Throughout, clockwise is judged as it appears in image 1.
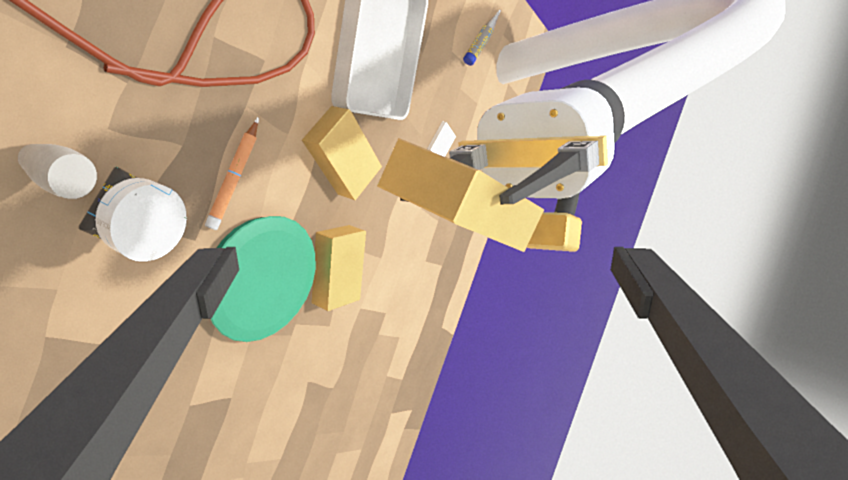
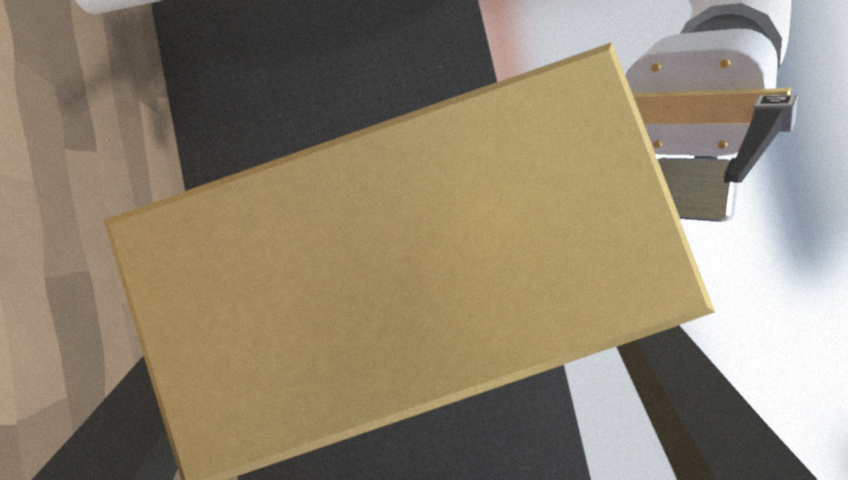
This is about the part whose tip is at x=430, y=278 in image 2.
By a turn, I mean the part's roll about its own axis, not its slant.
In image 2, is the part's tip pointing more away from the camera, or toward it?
away

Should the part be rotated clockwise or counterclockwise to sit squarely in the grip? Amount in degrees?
counterclockwise, 19 degrees

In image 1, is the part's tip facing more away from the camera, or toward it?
toward
